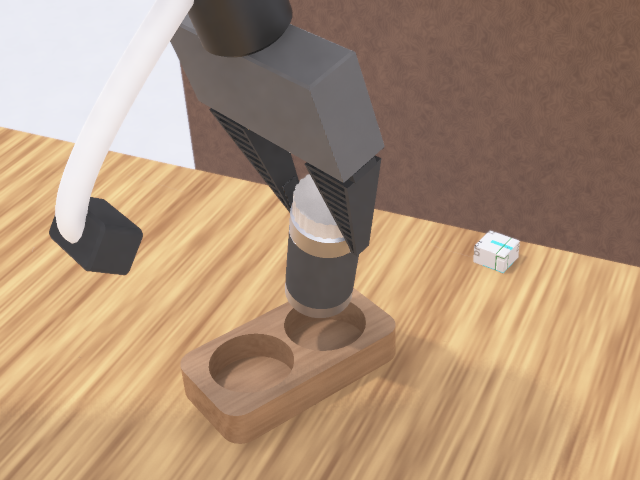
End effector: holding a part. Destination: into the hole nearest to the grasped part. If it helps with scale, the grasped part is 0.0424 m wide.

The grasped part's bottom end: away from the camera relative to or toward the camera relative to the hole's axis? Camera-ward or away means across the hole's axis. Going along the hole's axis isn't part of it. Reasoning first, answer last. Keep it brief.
Bottom at (318, 291), hole at (324, 323)
Gap along the axis ≈ 20.2 mm
Pushed straight in, it lands at (320, 316)
Its miss has a component of 7.0 px away from the camera
Scale that way ≈ 1.03 px/mm
Offset = 7.0 / 1.03 = 6.8 mm
=> away

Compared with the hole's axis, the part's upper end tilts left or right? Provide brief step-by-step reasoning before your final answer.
Bottom at (318, 291)
50 mm back along its center line: (324, 242)
If it were straight, that would be at (314, 226)
The difference has a component of 8.8 px right
At about 1.7 px/mm, that's 8.8 / 1.7 = 5.2 mm
Its upper end leans asin(5.2 / 50) = 6° that way, so its bottom points left
=> right

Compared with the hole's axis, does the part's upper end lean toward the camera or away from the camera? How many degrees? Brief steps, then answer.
If it were straight, the part would be seen about 51° from end-on
It's seen about 35° from end-on
Its upper end leans 51 - 35 = 16° toward the camera, so its bottom points away from the camera
=> 16° toward
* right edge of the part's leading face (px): (348, 291)
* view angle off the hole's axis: 49°
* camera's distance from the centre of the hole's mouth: 60.3 cm
